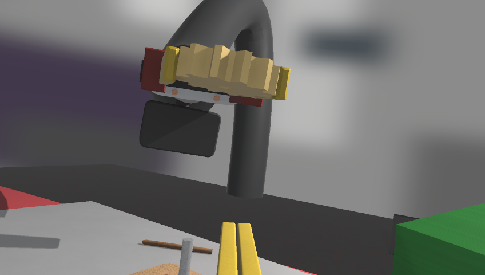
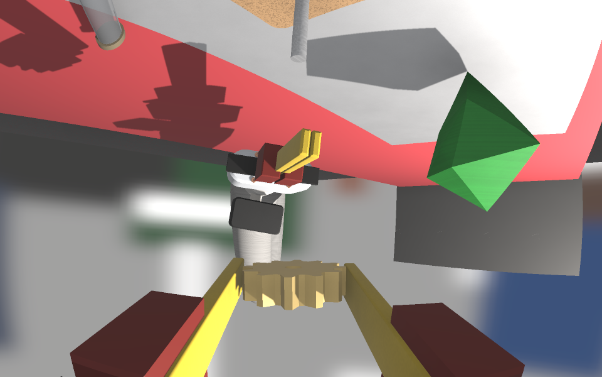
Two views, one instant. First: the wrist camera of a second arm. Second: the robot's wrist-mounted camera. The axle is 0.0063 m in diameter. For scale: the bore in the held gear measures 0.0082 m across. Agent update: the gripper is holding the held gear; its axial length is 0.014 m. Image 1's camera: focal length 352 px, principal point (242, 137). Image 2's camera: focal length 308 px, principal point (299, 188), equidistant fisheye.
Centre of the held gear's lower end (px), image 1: (224, 87)
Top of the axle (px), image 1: (188, 239)
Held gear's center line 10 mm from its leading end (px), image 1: (228, 67)
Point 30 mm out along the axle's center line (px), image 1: (194, 189)
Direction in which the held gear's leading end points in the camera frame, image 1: [-0.18, 0.98, -0.01]
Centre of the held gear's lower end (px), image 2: (293, 267)
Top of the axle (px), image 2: (298, 58)
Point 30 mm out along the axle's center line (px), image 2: (294, 128)
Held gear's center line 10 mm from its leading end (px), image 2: (293, 287)
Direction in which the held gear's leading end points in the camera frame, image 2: [-0.01, -1.00, 0.09]
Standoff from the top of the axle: 87.1 mm
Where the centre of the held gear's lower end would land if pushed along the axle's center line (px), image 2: (302, 92)
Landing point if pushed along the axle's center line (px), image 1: (203, 262)

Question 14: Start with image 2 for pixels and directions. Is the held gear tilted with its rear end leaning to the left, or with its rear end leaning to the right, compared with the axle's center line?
Right

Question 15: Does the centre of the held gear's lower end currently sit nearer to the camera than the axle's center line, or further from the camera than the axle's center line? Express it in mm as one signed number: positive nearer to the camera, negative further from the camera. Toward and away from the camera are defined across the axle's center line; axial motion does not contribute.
-35.5

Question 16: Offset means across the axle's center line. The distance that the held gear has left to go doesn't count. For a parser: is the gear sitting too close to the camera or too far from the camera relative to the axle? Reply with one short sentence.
It is too far from the camera.

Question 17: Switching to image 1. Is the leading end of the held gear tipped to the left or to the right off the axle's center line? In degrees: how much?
Left, 3 degrees

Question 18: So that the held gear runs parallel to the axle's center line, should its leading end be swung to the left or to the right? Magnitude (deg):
Right, 3 degrees
